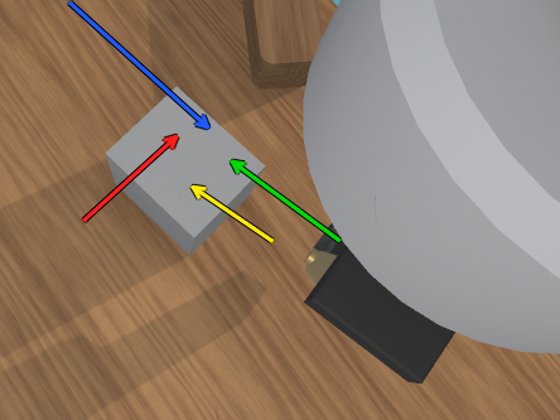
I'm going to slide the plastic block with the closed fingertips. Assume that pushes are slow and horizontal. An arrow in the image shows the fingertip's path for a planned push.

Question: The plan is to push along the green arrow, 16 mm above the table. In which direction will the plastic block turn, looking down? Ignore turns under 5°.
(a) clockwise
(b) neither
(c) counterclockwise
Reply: c

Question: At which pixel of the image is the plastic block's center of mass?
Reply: [183, 175]

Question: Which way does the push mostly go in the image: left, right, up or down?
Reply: left

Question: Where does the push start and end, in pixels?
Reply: From [338, 240] to [232, 161]
